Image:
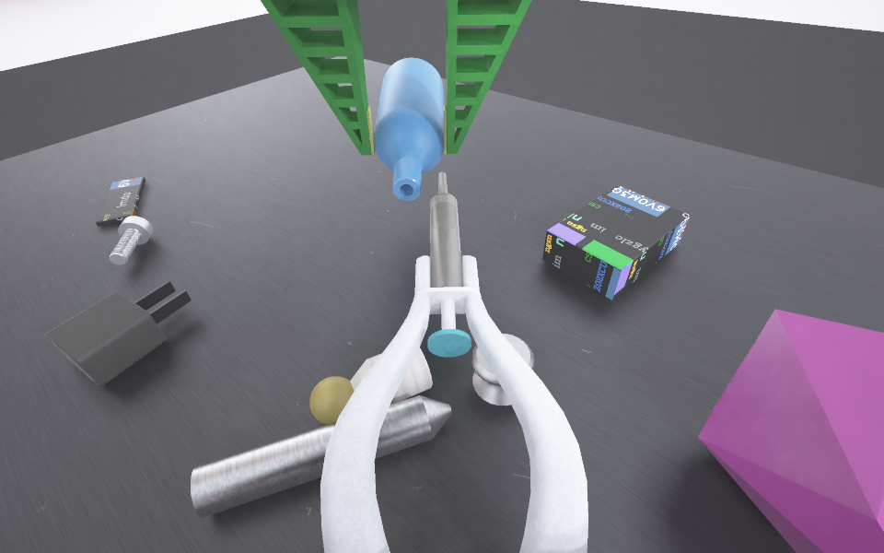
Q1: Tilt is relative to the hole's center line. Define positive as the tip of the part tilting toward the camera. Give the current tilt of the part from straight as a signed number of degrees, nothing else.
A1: 2.3
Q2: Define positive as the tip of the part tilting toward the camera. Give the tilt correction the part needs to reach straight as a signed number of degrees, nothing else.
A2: -2.3
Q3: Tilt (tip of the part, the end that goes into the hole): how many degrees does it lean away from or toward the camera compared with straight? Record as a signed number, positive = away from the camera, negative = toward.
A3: -2.3°
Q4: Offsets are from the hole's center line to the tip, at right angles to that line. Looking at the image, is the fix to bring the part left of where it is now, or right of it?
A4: The fix is to bring it left.
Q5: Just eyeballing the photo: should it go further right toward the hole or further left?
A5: It should go further left.
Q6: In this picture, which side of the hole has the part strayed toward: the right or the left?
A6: It has strayed toward the right.
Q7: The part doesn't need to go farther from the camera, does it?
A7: Yes, it does.
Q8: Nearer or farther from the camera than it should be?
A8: nearer
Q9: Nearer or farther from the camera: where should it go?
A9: farther
